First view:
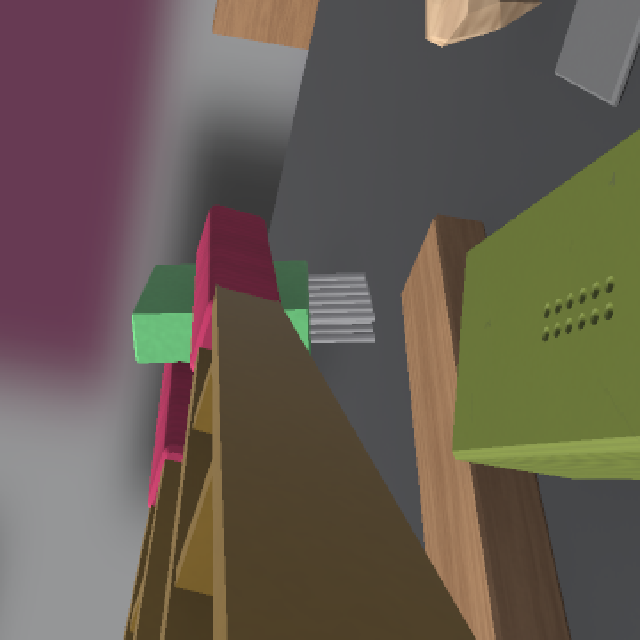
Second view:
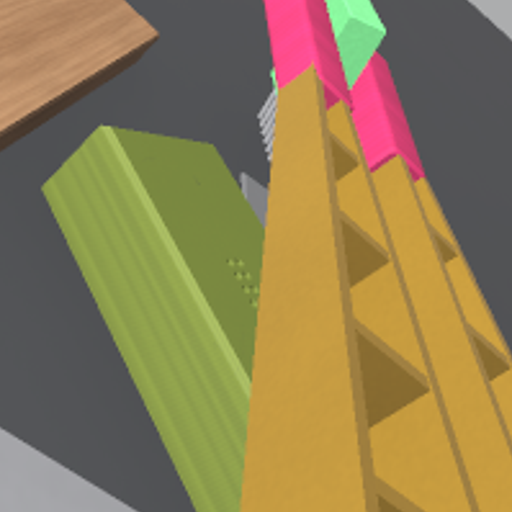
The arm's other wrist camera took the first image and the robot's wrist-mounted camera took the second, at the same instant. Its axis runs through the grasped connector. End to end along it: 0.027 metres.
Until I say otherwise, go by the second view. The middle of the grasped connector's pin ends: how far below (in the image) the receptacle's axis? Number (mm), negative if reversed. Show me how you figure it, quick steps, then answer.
Tip at [272, 140], receptacle at [254, 296]
Gap along the axis ≈ 16.2 mm
Pushed straight in, it lands at [206, 204]
Its miss has a component of 99.7 px toward the top of the picture
Scale that way ≈ 6.33 px/mm
Offset = 99.7 / 6.33 = 15.8 mm
Answer: -15.8
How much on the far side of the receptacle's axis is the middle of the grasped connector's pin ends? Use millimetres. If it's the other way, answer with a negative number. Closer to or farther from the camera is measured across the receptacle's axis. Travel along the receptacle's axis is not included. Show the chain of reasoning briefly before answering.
The second view: tip at [272, 140], receptacle at [254, 296]
The first view: tip at [369, 305], receptacle at [575, 311]
Let g be the gap along the axis, d the offset away from the second view's camera, and s the offset downward in the second view
s ≈ -15.8 mm
In the second view it looks 18.0 mm out along the axis: 0.88 g + 0.47 d + 0.03 s = 18.0
In the first view it looks 3.3 mm across the axis (down is positive): -0.77 d - 0.64 s = 3.3
Solving: g = 16.3 mm, d = 8.8 mm
Answer: 8.8
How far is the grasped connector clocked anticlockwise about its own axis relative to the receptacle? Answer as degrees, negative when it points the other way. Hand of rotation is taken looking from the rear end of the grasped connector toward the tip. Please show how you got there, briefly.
Across its tip, its midline runs from [262, 136] to [281, 144]
Matched to the receptacle, that would run from [264, 140] to [279, 140]
So it's rolled about 34° clockwise
Answer: -34
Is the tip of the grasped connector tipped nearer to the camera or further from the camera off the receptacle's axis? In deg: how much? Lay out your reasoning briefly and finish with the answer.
If it were straight, the grasped connector would be seen about 69° from end-on
It's seen about 66° from end-on
Its rear end leans 69 - 66 = 3° nearer to the camera, so its tip points further from the camera
Answer: further, 3°
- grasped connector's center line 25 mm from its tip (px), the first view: [161, 310]
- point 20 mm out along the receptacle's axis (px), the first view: [375, 277]
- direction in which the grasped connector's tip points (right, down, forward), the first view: [0.99, -0.03, -0.11]
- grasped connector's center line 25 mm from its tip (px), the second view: [350, 11]
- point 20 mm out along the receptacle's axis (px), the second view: [343, 215]
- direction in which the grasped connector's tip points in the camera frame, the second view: [-0.47, 0.82, 0.34]
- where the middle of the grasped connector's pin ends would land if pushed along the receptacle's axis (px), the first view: [503, 327]
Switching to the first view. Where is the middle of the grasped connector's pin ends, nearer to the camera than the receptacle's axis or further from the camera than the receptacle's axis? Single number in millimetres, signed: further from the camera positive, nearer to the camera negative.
17.8
